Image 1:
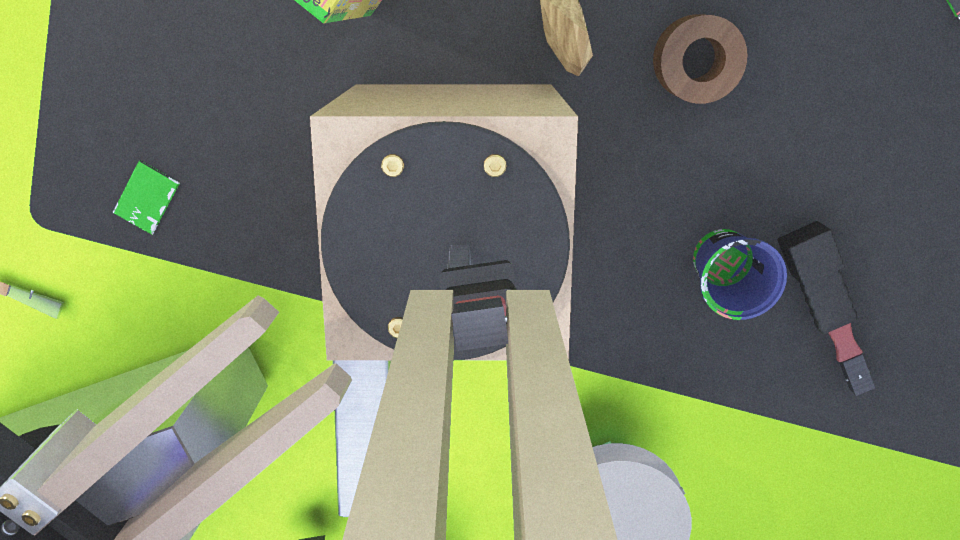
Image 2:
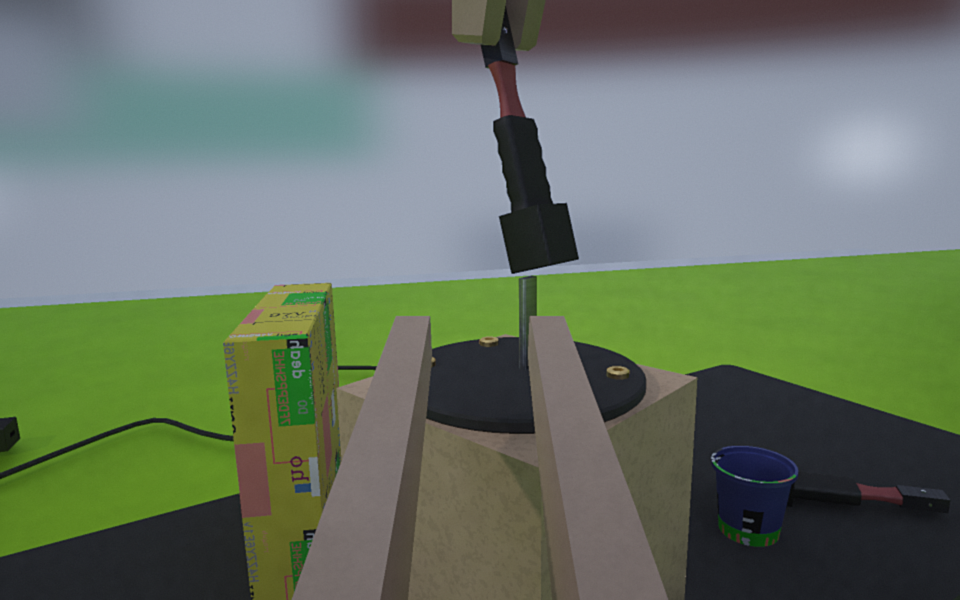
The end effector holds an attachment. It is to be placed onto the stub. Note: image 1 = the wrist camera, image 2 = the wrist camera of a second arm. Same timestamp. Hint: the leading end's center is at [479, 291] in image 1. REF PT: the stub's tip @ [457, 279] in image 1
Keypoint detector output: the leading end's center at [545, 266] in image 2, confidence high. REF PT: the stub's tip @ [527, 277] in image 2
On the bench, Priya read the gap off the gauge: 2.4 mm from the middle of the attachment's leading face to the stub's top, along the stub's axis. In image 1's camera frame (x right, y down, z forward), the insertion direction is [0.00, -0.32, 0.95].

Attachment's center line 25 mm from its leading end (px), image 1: [479, 300]
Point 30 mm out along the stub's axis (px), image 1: [454, 327]
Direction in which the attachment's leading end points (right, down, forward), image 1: [0.00, -0.05, 1.00]
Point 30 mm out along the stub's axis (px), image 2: [527, 166]
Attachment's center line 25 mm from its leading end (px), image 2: [526, 178]
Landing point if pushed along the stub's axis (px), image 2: [545, 275]
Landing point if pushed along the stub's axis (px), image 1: [479, 287]
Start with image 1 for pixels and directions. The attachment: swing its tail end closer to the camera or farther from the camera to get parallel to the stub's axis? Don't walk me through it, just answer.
Farther
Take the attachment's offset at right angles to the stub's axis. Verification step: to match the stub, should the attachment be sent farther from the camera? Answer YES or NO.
NO
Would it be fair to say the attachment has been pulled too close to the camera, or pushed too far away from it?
pushed
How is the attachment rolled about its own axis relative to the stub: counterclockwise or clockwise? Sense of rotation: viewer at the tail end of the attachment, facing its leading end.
Counterclockwise
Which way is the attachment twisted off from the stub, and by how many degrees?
Counterclockwise, 8°
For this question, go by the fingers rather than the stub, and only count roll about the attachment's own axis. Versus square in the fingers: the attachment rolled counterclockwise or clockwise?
Counterclockwise
